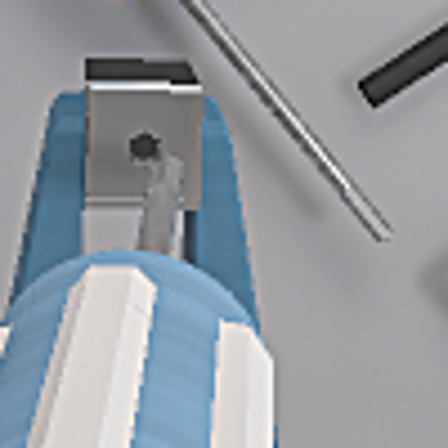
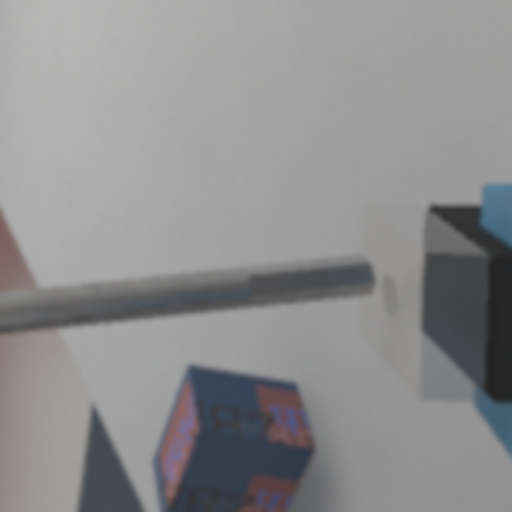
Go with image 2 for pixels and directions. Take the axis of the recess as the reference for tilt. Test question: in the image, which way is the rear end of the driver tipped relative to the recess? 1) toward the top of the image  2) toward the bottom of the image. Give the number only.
2
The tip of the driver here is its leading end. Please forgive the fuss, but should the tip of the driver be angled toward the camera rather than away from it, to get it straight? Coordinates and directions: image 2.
Yes
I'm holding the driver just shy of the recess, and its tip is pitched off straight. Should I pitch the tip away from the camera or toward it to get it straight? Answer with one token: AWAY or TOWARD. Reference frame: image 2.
TOWARD
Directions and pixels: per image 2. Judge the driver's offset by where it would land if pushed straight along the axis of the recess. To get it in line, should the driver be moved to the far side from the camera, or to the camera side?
To the far side from the camera, 2.2 mm.
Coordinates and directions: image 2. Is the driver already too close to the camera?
Yes
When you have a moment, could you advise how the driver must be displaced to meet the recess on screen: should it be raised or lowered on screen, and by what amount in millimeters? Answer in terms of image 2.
Lowered, 1.5 mm
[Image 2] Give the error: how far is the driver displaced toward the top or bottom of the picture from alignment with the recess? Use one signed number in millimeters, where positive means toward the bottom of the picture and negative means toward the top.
-1.5 mm
